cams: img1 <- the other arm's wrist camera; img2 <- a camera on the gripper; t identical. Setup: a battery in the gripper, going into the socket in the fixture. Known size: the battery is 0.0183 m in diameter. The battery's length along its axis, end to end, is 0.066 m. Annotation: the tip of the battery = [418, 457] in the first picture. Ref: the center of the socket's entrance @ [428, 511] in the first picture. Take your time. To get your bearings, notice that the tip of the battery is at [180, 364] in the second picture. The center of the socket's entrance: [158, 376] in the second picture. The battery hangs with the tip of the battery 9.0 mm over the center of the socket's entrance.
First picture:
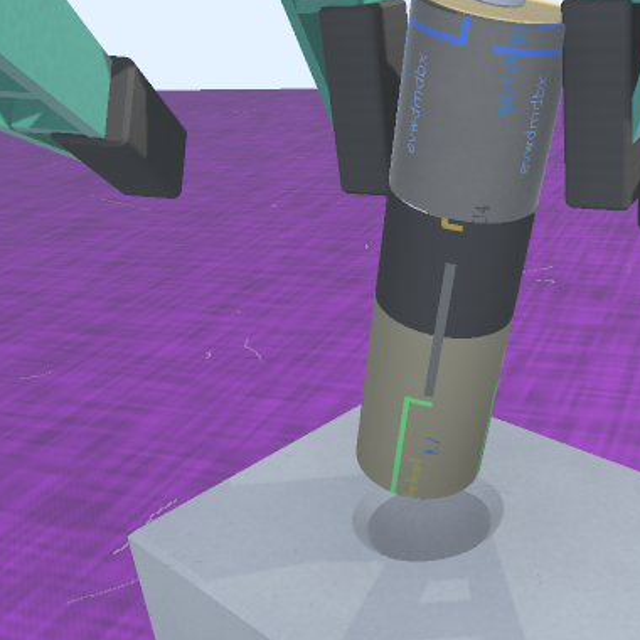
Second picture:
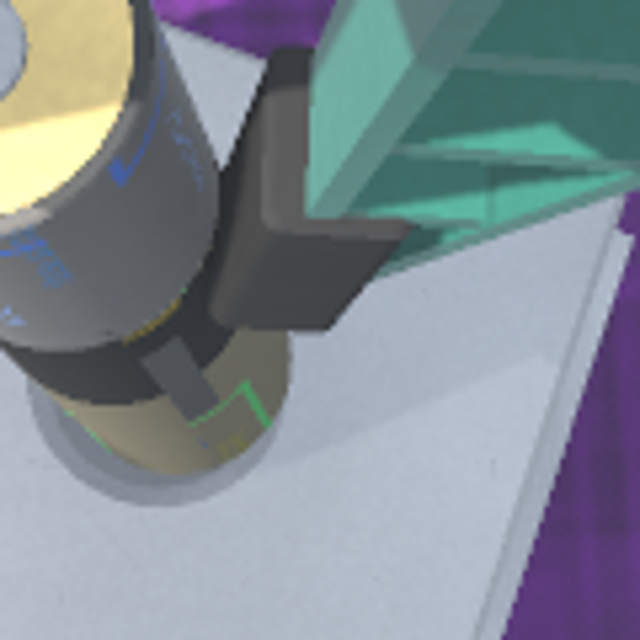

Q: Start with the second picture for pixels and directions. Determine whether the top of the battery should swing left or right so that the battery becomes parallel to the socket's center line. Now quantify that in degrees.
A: right, 14.7°
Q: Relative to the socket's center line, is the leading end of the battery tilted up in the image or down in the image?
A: down
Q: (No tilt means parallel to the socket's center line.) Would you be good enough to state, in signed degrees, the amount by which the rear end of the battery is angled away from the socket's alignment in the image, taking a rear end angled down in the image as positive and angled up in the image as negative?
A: -2.1°
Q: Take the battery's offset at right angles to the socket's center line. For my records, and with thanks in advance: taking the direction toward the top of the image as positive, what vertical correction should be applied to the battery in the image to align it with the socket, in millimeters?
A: +1 mm
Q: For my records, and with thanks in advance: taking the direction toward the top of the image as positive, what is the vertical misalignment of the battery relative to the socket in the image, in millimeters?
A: -1 mm
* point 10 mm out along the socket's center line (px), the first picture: [422, 454]
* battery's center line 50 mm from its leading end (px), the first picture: [473, 132]
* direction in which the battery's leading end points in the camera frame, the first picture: [-0.16, 0.84, 0.51]
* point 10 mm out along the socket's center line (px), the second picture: [169, 353]
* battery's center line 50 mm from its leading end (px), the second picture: [37, 159]
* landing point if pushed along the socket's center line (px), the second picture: [170, 384]
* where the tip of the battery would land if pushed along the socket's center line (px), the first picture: [423, 507]
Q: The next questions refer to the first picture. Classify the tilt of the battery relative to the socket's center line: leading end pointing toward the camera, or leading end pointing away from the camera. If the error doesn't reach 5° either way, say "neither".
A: away
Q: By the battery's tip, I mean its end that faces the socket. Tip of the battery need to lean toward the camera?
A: Yes
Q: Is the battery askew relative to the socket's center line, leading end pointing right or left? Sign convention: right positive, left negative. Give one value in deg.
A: -12.0
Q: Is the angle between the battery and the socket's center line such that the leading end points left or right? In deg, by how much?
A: left, 12.0°
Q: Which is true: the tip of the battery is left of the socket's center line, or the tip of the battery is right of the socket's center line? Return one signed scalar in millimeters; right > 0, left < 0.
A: -1
